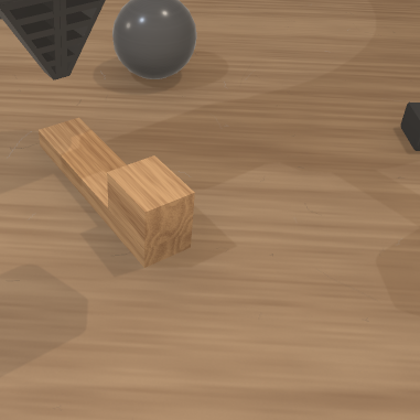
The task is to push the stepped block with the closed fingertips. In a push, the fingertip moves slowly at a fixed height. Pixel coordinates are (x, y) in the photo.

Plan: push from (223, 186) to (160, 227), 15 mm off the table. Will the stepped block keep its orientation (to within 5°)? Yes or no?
No
